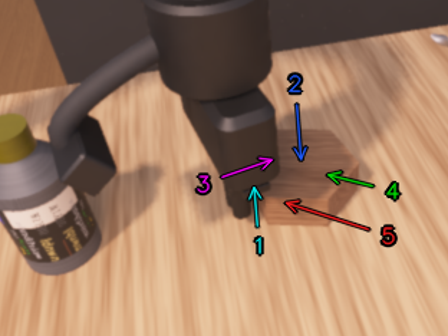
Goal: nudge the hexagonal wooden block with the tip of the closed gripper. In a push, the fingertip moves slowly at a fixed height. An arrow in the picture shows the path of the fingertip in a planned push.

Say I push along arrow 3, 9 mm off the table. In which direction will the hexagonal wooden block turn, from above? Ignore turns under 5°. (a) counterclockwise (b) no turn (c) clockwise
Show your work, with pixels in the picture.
The push goes from (221, 177) to (271, 159).
In the picture, it goes mostly right.
The center of mass is at (300, 175). Projected to the push's height, it's at (300, 180).
The push's line passes above the center of mass.
Pushing right, above the center of mass, turns it clockwise.
Answer: c
